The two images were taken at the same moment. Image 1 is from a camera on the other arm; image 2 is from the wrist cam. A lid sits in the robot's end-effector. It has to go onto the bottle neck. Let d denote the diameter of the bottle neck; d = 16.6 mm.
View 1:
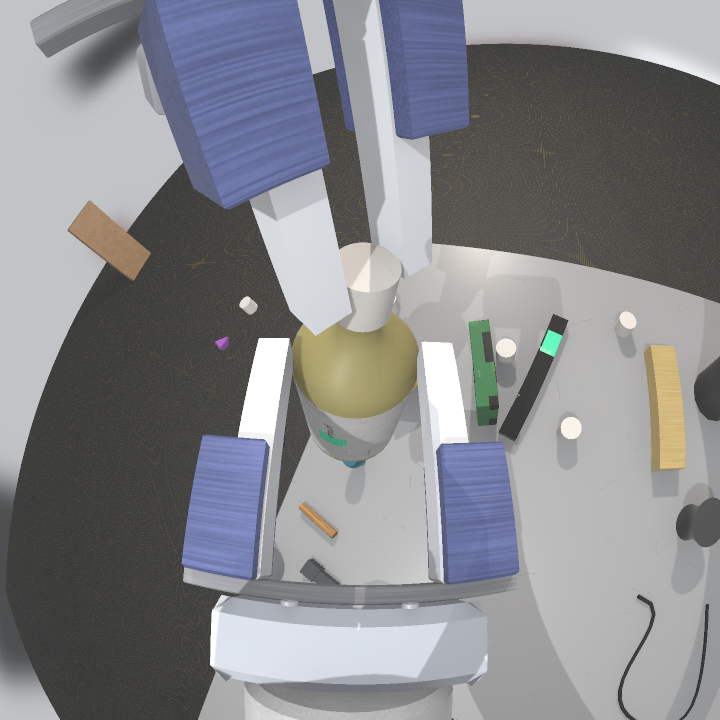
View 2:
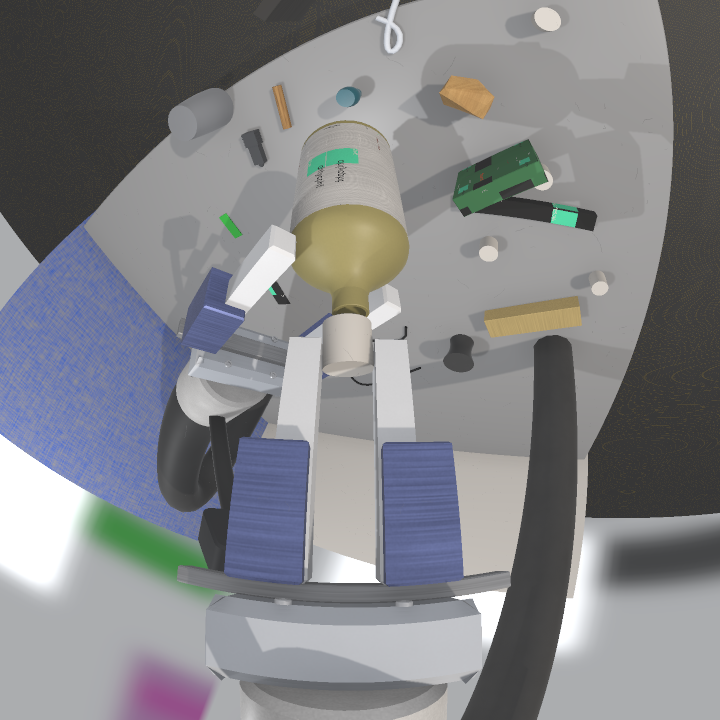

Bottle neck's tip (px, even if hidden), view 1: (358, 305)
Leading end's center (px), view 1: (361, 307)
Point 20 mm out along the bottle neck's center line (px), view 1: (361, 266)
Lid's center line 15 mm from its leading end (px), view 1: (364, 279)
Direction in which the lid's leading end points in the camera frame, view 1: [-0.08, 0.48, 0.87]
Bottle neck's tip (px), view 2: (350, 314)
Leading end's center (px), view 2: (346, 324)
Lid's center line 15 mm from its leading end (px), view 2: (347, 355)
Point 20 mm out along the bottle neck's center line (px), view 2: (352, 356)
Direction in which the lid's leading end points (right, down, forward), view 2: [-0.05, -0.94, 0.33]
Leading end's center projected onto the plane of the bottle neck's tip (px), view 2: (346, 318)
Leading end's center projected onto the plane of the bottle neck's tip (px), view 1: (360, 312)

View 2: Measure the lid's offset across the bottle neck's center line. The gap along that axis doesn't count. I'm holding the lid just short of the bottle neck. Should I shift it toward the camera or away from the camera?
I should shift it toward the camera.

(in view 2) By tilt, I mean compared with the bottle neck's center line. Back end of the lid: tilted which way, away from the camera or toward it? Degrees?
Away from the camera, 3°

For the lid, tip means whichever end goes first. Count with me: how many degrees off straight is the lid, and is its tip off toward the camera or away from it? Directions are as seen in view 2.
3 degrees, toward the camera.

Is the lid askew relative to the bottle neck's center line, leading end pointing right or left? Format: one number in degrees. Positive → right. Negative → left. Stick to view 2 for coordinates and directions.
0

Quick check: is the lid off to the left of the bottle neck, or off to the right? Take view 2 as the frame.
It's off to the left.

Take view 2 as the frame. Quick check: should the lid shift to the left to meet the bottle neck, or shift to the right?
It should shift to the right.
